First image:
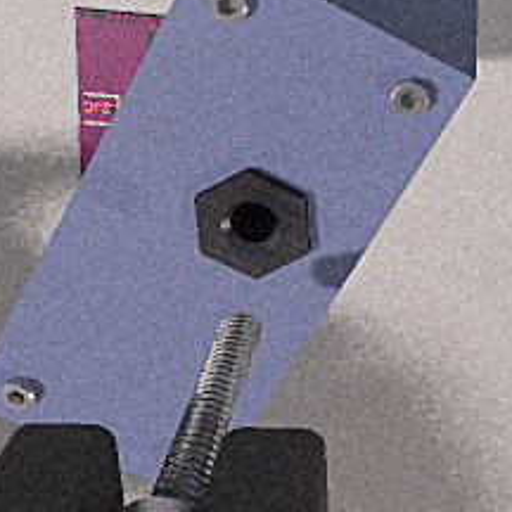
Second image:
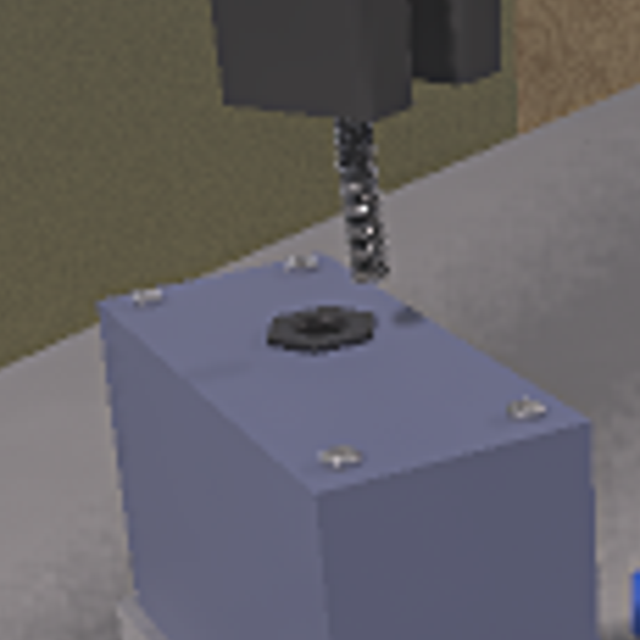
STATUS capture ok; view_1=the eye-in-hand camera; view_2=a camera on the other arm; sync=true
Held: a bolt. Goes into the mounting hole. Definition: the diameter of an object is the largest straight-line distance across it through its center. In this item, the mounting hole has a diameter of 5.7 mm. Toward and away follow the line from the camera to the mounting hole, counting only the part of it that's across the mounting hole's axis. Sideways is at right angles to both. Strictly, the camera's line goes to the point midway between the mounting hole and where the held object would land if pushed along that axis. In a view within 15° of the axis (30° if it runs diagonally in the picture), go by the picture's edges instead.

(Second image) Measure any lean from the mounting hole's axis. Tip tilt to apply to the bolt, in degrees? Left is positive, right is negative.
+3°
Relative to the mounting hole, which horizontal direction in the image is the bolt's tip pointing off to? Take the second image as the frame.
Right
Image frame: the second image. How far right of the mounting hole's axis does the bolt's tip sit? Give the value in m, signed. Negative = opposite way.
0.0067
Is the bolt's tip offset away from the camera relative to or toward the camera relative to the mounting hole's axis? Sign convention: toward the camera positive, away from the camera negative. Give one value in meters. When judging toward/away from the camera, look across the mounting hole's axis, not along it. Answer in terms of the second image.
0.0051
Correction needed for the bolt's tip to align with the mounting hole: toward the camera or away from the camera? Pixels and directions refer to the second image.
Away
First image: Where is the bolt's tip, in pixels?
[241, 328]
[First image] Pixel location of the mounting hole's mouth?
[252, 227]
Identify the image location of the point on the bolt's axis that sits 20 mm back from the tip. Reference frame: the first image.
[190, 465]
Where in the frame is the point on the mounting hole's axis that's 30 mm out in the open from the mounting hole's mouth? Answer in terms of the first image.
[175, 430]
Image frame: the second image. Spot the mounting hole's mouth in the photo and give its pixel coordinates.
[320, 325]
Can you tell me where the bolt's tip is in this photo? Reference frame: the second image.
[371, 279]
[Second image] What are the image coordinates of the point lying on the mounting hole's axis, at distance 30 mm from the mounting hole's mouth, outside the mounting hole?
[304, 94]
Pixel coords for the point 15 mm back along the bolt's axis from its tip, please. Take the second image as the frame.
[356, 161]
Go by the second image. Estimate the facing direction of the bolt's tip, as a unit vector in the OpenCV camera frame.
[0.06, 0.93, 0.35]
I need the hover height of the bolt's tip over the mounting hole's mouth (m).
0.0074 m
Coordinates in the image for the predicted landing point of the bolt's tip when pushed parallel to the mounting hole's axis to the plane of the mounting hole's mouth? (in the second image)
[374, 335]
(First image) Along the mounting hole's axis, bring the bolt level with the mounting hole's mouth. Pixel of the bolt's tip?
[256, 285]
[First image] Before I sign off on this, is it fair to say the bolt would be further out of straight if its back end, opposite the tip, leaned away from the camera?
No
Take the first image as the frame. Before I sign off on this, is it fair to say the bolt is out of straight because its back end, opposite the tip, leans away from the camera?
No
